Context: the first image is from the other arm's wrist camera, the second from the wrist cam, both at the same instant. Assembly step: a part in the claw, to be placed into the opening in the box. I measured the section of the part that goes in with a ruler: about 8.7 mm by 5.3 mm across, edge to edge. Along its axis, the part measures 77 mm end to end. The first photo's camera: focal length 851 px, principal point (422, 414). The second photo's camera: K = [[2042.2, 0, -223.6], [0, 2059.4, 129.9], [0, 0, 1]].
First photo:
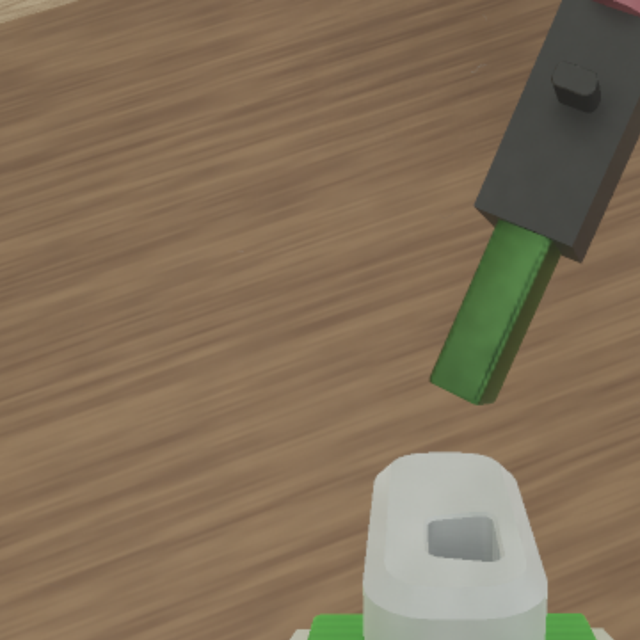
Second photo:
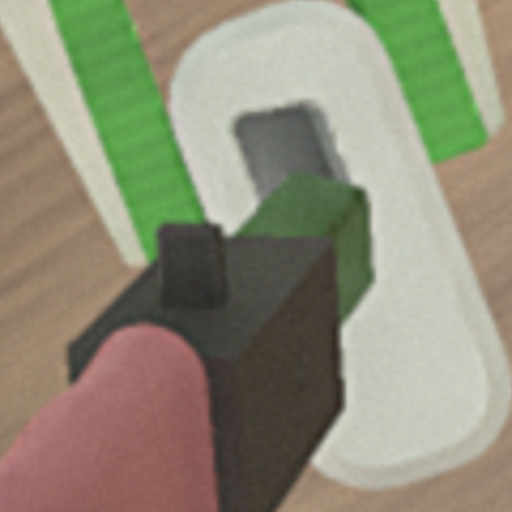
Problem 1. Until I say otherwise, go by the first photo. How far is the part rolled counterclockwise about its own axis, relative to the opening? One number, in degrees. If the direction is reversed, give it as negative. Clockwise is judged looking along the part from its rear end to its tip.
-19
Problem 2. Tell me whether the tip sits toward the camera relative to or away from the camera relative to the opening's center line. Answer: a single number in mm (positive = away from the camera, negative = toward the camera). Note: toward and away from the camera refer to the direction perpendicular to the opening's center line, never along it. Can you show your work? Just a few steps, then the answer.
Tip at (461, 393), opening at (462, 535)
Gap along the axis ≈ 12.1 mm
Pushed straight in, it lands at (459, 515)
Its miss has a component of 19.5 px away from the camera
Scale that way ≈ 4.58 px/mm
Offset = 19.5 / 4.58 = 4.3 mm
Answer: 4.3
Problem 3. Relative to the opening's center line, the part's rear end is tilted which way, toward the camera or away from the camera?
away
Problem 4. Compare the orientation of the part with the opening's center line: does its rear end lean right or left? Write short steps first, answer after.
Tip at (461, 393)
30 mm back along its center line: (601, 74)
If it were straight, that would be at (466, 33)
The difference has a component of 140.9 px right
At about 12.11 px/mm, that's 140.9 / 12.11 = 11.6 mm
Its rear end leans asin(11.6 / 30) = 23° that way, so its tip points left
Answer: right
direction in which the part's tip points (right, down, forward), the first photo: [-0.40, 0.91, 0.14]
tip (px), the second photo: (332, 235)
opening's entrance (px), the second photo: (296, 168)
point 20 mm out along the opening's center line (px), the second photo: (314, 177)
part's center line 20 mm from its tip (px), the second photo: (238, 349)
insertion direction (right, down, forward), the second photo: [0.19, -0.01, 0.98]
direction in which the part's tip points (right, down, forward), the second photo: [0.49, -0.28, 0.83]
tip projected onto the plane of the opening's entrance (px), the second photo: (319, 224)
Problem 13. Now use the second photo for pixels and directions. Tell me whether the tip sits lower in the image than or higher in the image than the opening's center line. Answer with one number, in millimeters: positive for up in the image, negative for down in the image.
-4.0
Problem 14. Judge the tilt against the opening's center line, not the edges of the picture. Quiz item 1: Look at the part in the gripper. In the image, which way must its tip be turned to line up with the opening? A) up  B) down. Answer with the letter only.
B
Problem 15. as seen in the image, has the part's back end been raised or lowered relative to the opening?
it's been lowered.
